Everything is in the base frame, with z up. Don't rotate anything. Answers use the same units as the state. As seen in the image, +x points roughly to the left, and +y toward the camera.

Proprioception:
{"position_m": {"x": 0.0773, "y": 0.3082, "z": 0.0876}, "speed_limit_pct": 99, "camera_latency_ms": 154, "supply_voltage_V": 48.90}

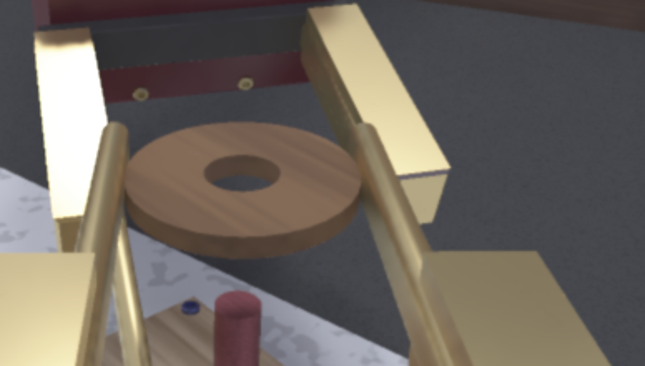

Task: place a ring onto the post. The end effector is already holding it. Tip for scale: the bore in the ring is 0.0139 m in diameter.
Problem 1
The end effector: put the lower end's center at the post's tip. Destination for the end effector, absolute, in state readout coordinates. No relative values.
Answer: {"x": 0.0774, "y": 0.3050, "z": 0.0607}
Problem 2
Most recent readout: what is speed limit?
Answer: 99%
